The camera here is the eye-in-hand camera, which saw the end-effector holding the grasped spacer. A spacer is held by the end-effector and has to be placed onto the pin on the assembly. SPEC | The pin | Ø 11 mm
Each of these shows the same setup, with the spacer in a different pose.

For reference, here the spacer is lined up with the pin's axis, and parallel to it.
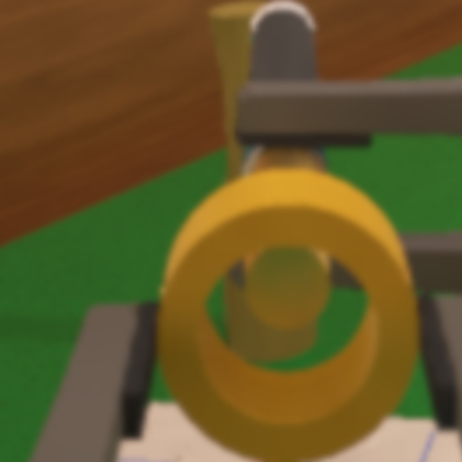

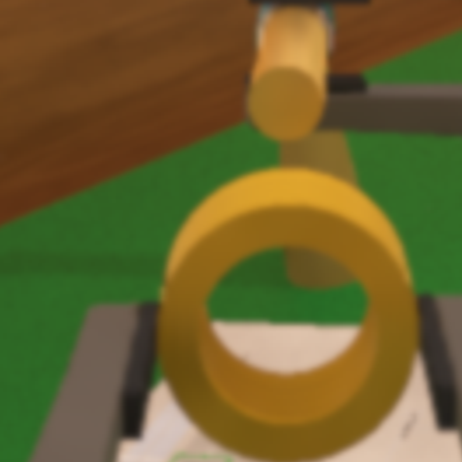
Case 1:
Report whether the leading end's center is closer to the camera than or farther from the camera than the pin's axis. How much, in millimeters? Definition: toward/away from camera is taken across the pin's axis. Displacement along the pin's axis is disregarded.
15.4 mm farther
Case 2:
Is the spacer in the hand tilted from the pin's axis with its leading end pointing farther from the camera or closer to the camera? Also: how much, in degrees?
1° farther
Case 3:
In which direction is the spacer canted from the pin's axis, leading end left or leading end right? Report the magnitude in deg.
3° left
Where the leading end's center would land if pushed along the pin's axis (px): [294, 209]
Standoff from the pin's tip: 25.2 mm

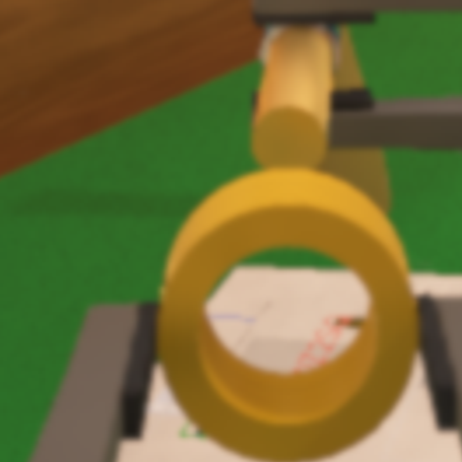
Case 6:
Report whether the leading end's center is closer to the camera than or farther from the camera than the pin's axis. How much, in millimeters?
8.2 mm farther
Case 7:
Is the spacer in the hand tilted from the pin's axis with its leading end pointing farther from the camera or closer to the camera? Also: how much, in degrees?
5° farther
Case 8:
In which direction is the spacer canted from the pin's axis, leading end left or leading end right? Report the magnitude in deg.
3° left
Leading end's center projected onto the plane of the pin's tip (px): [297, 197]
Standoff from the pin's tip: 25.2 mm

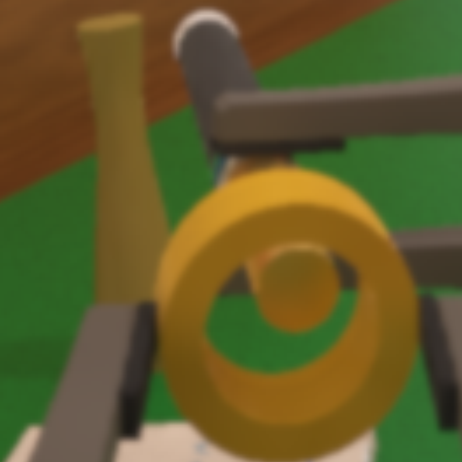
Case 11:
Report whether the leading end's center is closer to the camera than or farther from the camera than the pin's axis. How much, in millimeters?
3.0 mm closer
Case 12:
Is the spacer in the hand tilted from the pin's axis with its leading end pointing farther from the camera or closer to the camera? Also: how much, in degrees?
0°
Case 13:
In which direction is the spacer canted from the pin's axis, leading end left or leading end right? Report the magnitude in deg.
0°
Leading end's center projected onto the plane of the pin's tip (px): [272, 275]
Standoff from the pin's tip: 4.3 mm

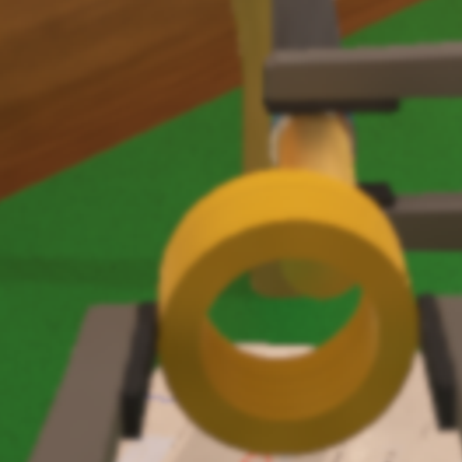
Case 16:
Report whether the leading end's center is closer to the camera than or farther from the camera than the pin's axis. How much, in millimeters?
1.9 mm farther
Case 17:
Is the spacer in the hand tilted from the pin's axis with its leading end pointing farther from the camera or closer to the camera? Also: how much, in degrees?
6° closer
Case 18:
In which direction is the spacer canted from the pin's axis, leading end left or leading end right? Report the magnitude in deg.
4° left
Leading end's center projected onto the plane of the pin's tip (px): [282, 273]
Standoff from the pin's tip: 2.0 mm
